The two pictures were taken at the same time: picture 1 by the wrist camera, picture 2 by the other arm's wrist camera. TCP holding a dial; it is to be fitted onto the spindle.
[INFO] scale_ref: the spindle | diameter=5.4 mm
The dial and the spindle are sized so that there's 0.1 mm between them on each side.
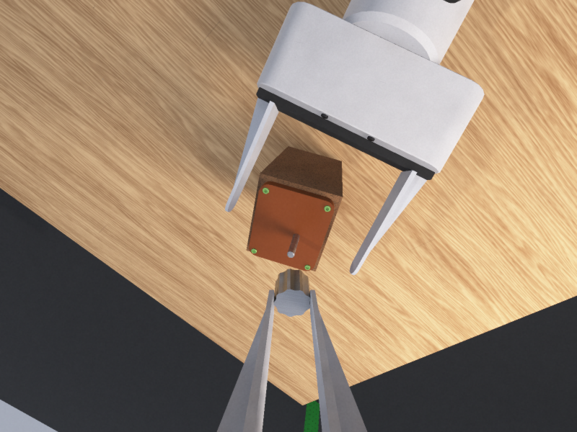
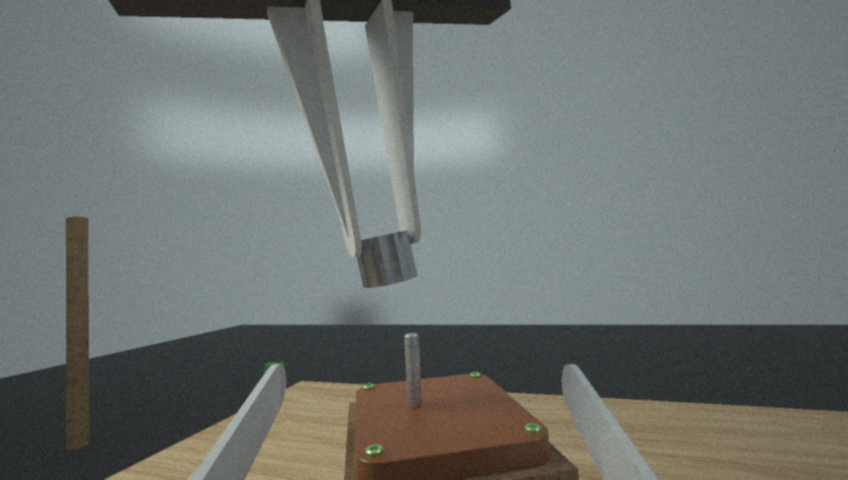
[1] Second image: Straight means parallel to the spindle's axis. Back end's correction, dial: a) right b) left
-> a
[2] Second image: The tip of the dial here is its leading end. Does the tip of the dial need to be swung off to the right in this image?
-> No.
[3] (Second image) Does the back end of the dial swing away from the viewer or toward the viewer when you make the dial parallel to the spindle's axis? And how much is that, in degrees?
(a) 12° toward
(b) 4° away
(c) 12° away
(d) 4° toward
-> b
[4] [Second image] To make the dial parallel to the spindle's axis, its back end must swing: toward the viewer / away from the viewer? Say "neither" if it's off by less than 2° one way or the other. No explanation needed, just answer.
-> Away
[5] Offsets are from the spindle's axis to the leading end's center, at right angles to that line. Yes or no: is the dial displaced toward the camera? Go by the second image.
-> No
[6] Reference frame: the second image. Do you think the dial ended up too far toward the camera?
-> No
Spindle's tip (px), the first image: (290, 255)
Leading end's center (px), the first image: (292, 281)
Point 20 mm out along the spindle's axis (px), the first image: (284, 273)
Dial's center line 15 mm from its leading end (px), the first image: (292, 299)
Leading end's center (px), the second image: (391, 281)
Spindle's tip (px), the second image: (411, 334)
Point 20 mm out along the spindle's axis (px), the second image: (408, 281)
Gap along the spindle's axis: 20 mm
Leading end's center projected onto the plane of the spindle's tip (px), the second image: (393, 333)
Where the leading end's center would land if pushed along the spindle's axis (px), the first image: (297, 262)
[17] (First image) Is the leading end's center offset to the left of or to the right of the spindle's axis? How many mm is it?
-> Right, 6 mm
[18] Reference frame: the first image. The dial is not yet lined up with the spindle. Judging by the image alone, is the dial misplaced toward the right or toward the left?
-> Toward the right
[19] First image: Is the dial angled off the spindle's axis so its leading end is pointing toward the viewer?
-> No
